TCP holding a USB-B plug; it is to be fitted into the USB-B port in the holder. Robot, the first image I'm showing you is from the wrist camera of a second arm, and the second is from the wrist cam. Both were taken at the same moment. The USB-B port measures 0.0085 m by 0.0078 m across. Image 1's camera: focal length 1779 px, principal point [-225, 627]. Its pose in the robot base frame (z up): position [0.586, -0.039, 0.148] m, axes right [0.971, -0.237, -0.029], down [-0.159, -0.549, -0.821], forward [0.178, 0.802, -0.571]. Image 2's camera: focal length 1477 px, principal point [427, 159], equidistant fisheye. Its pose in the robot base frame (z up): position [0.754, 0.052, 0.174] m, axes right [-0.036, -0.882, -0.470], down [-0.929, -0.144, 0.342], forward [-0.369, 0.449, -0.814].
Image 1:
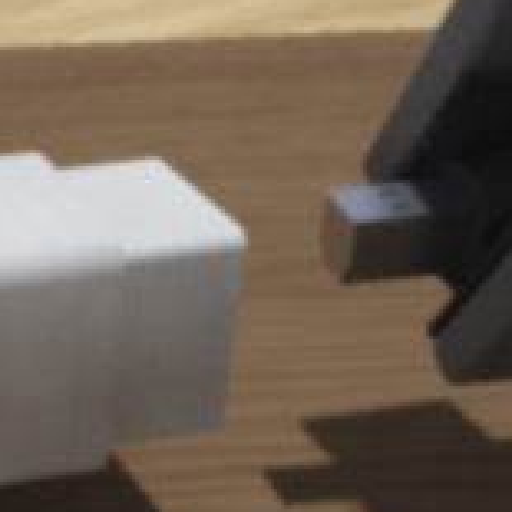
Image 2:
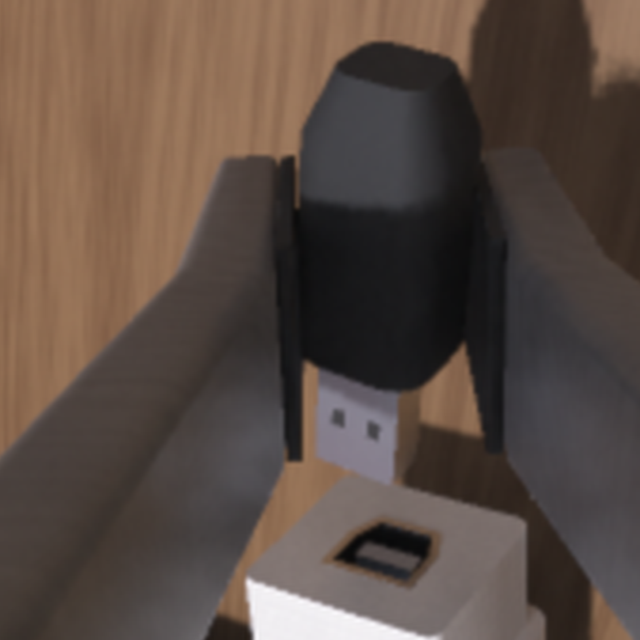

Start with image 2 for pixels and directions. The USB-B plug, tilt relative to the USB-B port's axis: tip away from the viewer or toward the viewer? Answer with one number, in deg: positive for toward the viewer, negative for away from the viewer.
-6
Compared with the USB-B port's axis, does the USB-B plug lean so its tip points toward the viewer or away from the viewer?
Away
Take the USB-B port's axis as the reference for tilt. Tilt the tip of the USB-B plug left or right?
Right
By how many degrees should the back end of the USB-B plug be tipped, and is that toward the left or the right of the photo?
6°, toward the left.
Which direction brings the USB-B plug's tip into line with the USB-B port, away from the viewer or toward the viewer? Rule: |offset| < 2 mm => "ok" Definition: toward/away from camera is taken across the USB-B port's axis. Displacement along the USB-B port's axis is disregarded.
Away
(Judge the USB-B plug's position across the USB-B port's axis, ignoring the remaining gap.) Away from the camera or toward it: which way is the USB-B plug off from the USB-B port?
toward
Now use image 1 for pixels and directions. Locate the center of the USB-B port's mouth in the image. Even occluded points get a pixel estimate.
[186, 293]
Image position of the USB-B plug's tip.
[334, 240]
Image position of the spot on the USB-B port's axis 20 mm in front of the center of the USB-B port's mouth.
[365, 268]
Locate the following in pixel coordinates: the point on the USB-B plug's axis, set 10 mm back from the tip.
[431, 230]
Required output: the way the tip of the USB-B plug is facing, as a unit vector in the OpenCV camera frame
[-0.99, 0.11, -0.04]
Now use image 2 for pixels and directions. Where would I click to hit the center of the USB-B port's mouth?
[388, 549]
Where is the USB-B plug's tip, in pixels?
[372, 452]
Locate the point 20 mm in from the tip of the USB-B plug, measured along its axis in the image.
[383, 269]
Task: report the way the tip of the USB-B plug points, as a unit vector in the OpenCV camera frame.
[-0.07, 0.89, 0.46]
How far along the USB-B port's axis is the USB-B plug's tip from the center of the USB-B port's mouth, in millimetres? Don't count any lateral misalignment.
15 mm
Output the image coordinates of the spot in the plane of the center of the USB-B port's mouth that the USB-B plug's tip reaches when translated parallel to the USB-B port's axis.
[380, 578]
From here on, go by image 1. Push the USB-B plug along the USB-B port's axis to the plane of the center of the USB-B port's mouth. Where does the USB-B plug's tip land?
[198, 258]
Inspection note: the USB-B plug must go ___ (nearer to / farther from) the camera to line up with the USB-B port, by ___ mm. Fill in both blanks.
Farther from, 3 mm
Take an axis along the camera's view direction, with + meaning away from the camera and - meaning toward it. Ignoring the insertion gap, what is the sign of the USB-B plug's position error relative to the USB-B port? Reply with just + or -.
-
